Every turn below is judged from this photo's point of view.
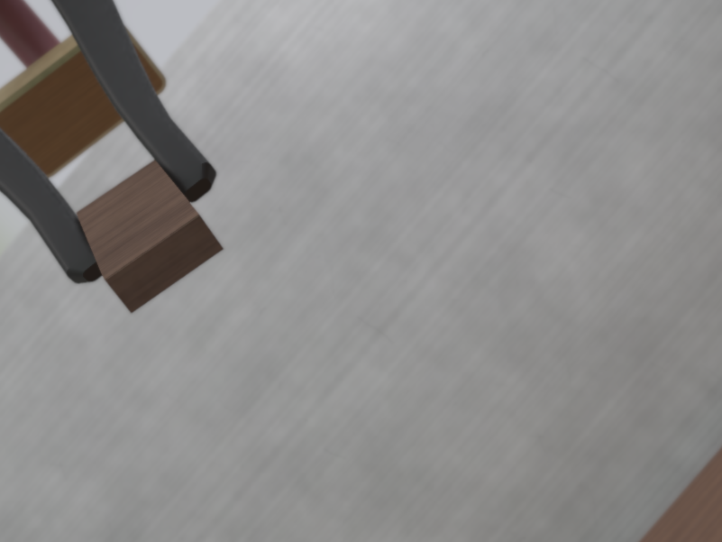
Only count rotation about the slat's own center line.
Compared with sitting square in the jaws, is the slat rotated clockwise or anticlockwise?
Clockwise

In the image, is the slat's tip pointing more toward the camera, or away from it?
Toward
